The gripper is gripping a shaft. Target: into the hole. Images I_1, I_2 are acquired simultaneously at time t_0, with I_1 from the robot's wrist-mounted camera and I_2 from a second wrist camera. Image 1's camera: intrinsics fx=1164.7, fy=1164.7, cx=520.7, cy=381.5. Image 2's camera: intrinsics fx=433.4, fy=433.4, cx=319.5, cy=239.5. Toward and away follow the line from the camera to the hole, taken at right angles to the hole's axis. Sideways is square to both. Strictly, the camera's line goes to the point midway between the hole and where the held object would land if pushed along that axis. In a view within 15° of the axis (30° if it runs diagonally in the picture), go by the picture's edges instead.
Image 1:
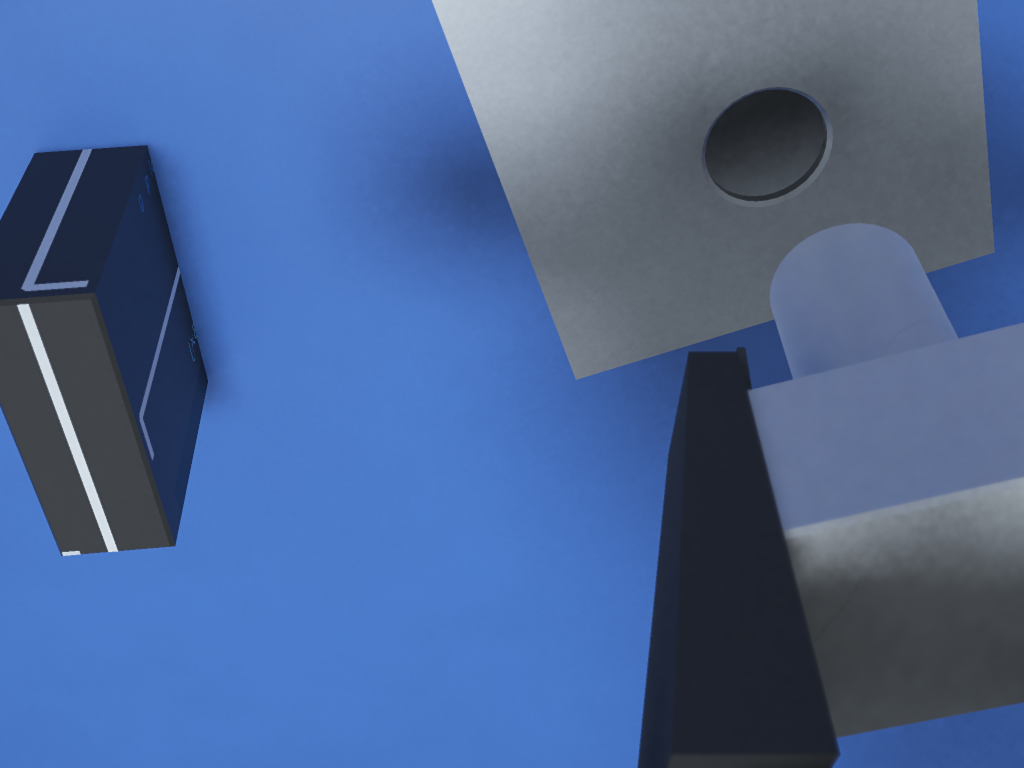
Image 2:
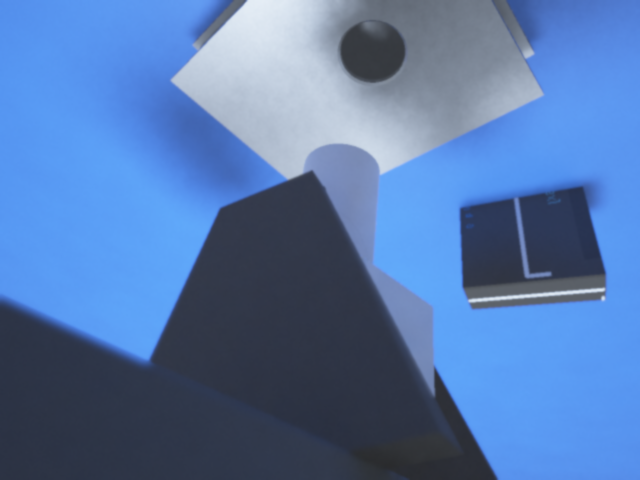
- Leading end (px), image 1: [844, 287]
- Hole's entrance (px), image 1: [767, 149]
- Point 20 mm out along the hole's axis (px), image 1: [804, 219]
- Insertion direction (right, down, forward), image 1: [-0.09, -0.62, 0.78]
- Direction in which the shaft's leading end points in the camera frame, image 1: [-0.01, -0.63, 0.78]
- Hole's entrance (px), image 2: [372, 55]
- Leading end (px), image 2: [341, 170]
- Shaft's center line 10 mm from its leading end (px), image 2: [337, 206]
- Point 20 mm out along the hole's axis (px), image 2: [365, 99]
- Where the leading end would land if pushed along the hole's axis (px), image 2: [360, 66]
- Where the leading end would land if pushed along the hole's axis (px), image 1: [756, 124]

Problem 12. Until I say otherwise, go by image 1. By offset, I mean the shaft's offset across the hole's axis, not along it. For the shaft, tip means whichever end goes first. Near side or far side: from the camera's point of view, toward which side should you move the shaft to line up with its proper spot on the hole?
Far side

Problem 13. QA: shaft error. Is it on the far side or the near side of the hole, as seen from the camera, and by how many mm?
Near side, 4.6 mm

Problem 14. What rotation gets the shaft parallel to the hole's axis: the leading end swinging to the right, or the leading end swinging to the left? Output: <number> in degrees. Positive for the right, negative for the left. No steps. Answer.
-4

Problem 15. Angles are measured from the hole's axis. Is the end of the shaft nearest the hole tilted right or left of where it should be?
right

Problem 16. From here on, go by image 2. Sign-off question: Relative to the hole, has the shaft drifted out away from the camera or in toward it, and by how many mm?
Out away from the camera, 3.8 mm

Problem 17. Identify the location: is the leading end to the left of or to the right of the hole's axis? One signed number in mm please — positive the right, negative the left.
-2.6

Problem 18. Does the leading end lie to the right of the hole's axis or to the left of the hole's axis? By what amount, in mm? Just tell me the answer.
Left, 2.6 mm
